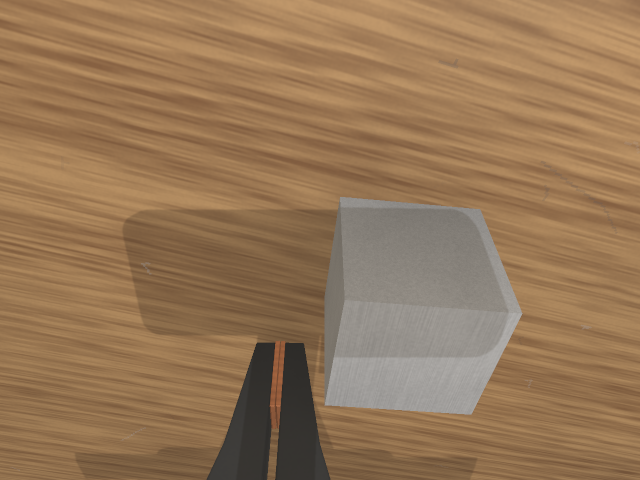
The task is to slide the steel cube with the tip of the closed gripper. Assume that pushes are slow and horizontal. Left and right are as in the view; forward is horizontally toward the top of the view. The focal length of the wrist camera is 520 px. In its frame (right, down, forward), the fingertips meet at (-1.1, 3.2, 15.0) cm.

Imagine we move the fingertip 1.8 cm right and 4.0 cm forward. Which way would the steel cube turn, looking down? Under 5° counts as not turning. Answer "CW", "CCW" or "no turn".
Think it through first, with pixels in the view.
The push goes from (281, 352) to (347, 246).
In the view, it goes mostly up.
The center of mass is at (404, 304). Projected to the push's height, it's at (399, 272).
The push's line passes left of the center of mass.
Pushing up, left of the center of mass, turns it clockwise.
Answer: CW

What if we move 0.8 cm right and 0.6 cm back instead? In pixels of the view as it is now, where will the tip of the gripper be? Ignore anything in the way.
(307, 366)

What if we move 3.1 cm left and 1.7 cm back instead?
(184, 387)

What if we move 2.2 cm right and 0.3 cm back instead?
(355, 359)

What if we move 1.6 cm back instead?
(283, 385)
